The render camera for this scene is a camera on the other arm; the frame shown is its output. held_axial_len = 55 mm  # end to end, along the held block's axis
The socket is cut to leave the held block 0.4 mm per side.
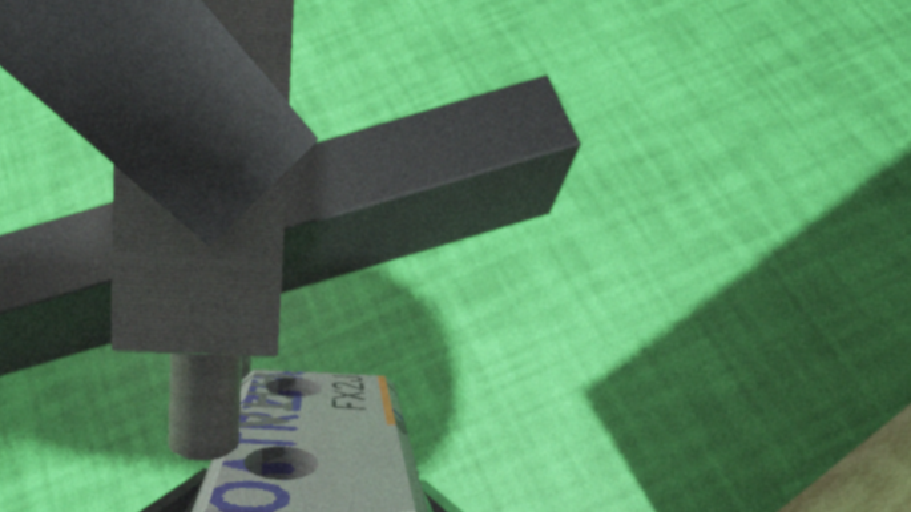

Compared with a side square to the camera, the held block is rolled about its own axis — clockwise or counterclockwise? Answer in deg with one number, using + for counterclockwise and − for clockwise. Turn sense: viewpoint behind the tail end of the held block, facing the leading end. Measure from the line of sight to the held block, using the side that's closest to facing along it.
-5
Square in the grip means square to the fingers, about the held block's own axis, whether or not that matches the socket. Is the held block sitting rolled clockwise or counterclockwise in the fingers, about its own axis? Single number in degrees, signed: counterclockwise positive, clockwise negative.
-6
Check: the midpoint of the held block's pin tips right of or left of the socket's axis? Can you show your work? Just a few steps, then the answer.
Leading end at (215, 405), socket at (288, 419)
Gap along the axis ≈ 1.8 mm
Pushed straight in, it lands at (214, 417)
Its miss has a component of 73.4 px left
Scale that way ≈ 6.8 px/mm
Offset = 73.4 / 6.8 = 10.8 mm
Final answer: left
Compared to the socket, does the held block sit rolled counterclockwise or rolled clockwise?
counterclockwise
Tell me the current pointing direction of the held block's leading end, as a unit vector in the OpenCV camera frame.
[-0.06, 0.99, 0.15]
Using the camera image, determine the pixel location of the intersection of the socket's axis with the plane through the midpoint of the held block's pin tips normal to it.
(288, 407)
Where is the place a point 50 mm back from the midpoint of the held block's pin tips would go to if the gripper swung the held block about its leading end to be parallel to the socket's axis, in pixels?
(226, 55)
